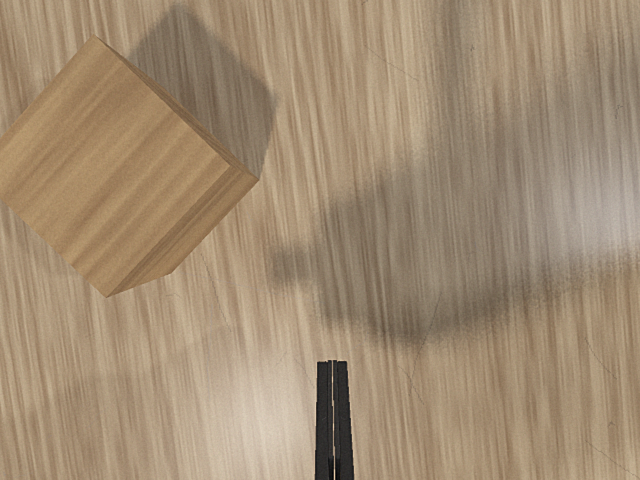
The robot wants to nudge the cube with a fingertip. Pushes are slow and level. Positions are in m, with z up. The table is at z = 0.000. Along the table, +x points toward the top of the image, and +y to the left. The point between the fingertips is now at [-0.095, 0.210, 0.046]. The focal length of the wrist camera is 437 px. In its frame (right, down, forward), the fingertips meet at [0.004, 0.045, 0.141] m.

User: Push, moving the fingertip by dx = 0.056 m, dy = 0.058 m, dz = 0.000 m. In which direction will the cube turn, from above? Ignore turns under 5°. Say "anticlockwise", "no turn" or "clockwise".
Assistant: no turn
